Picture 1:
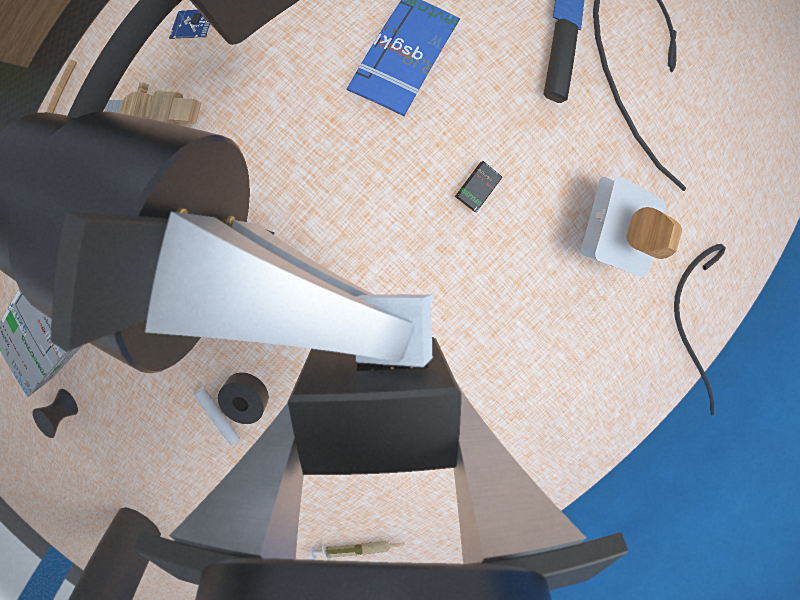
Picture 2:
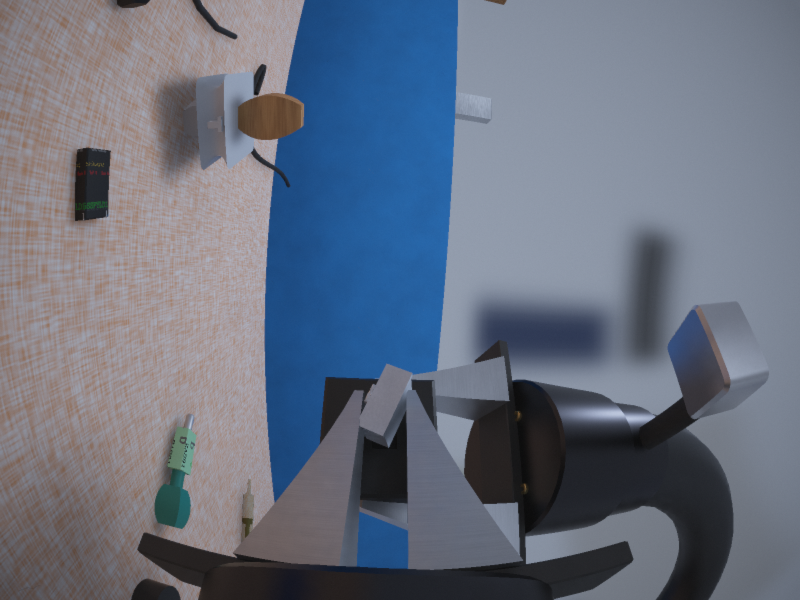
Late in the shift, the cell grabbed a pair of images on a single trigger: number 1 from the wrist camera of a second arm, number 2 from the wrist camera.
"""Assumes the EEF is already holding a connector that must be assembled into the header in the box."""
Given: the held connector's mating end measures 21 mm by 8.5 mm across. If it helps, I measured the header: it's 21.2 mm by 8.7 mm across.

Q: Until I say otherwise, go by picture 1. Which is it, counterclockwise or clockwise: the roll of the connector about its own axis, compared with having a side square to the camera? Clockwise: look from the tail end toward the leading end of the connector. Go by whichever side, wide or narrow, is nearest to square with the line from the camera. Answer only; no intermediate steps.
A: Clockwise

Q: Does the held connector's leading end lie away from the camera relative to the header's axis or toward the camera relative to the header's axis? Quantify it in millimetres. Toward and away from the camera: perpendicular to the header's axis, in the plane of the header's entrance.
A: Toward, 1.8 mm

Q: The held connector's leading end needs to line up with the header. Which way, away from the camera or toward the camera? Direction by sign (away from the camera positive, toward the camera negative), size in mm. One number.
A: +1.8

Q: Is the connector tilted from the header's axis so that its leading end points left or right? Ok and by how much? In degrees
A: Right, 0.4°

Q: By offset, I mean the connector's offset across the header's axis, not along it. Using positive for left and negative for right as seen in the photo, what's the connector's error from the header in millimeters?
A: -0.8 mm

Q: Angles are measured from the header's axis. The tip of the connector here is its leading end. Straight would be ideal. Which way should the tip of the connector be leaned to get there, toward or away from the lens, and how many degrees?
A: Away from the lens, 7.3°

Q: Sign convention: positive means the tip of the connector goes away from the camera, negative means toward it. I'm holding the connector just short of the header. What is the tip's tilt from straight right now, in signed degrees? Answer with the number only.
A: -7.3

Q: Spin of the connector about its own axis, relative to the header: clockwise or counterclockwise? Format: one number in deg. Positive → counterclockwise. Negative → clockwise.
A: -24.0

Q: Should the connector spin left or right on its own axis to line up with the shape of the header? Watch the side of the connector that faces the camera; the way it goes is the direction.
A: Right

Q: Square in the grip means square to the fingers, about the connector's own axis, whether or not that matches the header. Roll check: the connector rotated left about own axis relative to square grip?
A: Yes
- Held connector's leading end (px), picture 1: [394, 360]
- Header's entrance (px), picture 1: [391, 363]
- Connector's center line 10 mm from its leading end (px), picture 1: [392, 327]
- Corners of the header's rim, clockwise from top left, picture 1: [357, 359], [424, 355], [428, 367], [356, 371]
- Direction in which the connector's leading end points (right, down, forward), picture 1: [0.04, 0.99, 0.12]
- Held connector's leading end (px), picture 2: [390, 417]
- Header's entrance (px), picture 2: [384, 420]
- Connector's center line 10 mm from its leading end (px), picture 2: [387, 408]
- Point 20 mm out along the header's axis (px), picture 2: [386, 401]
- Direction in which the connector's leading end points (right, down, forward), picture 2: [0.06, 0.60, 0.80]
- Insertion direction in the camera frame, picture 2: [-0.07, 0.60, 0.80]
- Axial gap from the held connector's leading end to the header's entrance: 1.6 mm
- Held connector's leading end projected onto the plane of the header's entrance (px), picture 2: [389, 418]
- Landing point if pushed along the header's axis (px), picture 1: [394, 365]
